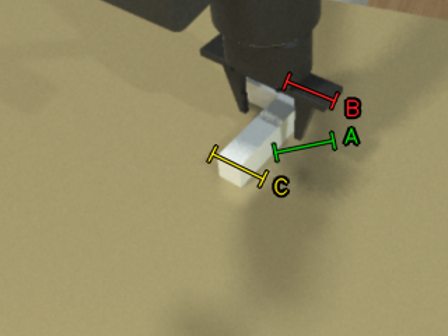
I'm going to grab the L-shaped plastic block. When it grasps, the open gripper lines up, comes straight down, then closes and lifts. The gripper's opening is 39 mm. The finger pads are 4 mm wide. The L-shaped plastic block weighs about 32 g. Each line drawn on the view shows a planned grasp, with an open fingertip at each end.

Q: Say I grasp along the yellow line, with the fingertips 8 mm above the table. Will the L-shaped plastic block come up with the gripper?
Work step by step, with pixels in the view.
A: Open fingertips: (212, 153) and (263, 178)
Way in: clear.
The fingers overlap it by 10 mm from their tips.
Width at the pads: 16 mm
Once gripped, the pads press on it head-on.
Weight: about 32 g
Center of mass: (268, 120), 43 mm horizontally from the middle of where it's gripped
The pads can hold that.
Answer: Yes.
